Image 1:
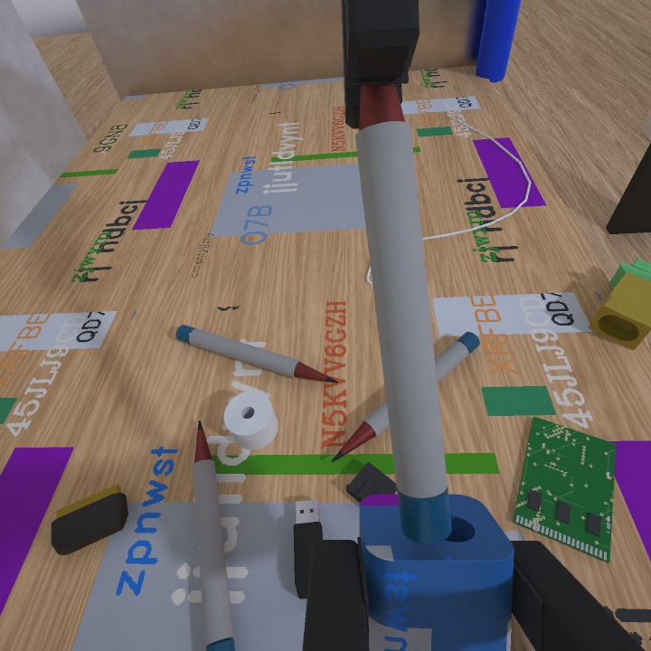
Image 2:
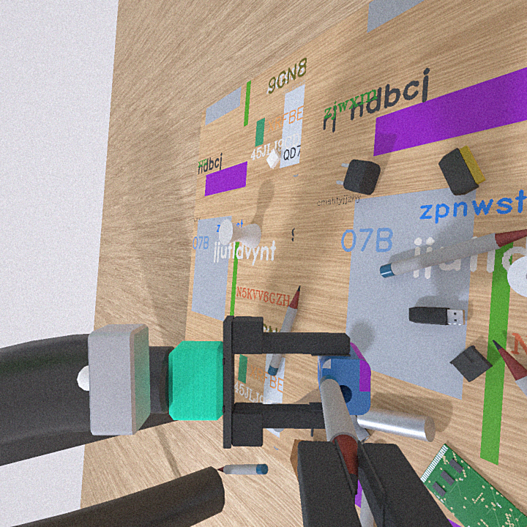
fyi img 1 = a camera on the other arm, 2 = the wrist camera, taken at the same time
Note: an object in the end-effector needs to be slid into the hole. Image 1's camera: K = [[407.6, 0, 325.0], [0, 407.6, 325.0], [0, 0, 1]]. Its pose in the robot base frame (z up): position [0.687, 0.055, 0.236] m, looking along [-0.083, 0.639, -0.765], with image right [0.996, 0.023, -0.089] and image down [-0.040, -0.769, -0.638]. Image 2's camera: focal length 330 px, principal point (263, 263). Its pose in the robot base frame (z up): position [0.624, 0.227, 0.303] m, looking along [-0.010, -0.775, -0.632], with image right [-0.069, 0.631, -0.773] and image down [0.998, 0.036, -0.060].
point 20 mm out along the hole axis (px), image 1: (451, 459)
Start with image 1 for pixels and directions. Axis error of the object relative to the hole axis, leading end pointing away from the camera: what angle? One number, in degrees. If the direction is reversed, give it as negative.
3.9
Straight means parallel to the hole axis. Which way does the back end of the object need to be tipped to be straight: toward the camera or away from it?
The back end needs to be tipped away from the camera.
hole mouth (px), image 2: (342, 394)
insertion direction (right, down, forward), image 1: [0.01, 1.00, 0.09]
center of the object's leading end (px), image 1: (426, 531)
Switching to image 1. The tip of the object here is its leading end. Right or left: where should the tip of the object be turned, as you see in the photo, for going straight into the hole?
left
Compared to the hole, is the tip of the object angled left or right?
Right.
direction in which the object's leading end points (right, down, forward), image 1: [0.13, 0.98, 0.12]
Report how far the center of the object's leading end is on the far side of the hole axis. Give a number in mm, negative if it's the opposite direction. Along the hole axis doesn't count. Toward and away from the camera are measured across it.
-12.2
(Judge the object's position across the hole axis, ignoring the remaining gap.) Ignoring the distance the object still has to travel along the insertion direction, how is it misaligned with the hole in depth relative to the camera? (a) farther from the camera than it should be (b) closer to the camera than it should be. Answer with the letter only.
b
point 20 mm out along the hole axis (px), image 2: (347, 407)
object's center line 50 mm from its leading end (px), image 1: (405, 341)
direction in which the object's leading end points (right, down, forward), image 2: [0.13, 0.10, 0.99]
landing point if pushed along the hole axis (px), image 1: (426, 550)
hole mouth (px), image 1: (450, 527)
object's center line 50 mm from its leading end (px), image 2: (334, 407)
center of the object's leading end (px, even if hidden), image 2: (328, 383)
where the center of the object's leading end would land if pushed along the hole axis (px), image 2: (328, 381)
